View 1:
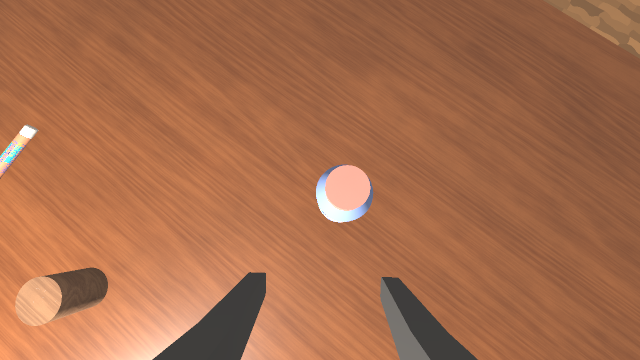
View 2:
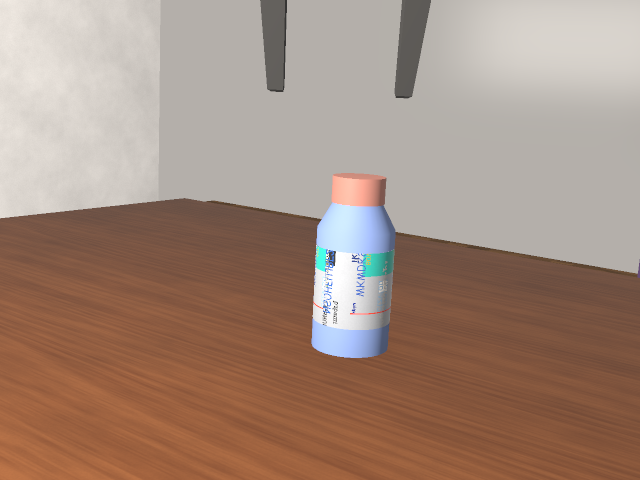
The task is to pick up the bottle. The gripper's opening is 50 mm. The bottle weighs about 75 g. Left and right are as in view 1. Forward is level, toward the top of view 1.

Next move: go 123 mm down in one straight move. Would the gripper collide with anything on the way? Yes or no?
No
